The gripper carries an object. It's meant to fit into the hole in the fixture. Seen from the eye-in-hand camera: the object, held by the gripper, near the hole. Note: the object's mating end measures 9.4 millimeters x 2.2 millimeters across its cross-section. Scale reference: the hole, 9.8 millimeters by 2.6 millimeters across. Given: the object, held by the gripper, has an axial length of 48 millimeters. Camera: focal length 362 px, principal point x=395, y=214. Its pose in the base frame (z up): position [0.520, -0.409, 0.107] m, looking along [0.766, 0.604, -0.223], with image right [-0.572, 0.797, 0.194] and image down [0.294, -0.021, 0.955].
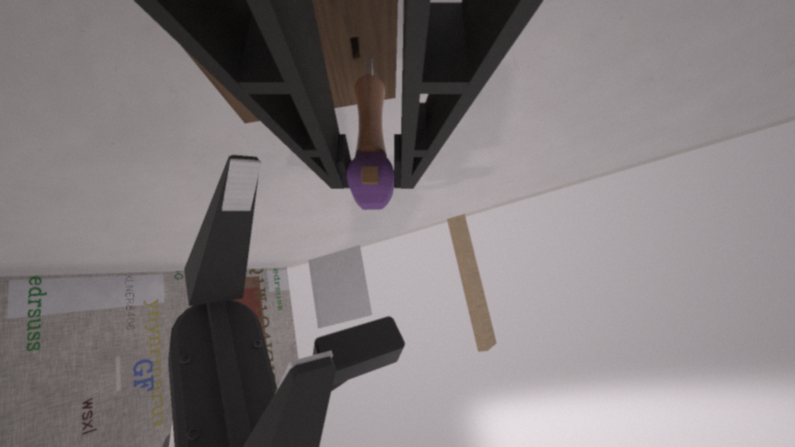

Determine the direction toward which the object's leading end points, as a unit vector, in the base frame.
[-0.11, 0.12, -0.99]
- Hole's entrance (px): x=355, y=49
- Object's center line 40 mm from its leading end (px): x=371, y=182

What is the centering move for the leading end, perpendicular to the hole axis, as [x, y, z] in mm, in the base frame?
[-3.2, -6.6, 0.0]
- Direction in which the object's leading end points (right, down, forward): [-0.03, -0.98, 0.21]
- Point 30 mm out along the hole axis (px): x=372, y=135

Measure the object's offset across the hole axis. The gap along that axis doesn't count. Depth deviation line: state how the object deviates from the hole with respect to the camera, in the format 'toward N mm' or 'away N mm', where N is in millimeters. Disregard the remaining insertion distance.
away 6.6 mm

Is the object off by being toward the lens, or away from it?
Away from the lens, 6.6 mm.
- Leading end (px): x=369, y=66

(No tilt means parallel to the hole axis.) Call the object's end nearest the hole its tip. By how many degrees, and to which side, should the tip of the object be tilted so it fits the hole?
9° to the left

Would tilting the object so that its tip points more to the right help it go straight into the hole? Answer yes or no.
no
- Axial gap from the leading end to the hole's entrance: 2.3 mm

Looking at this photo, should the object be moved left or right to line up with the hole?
It should be moved left.

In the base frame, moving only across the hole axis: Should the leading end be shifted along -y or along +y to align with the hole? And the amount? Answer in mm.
-y, 6.6 mm
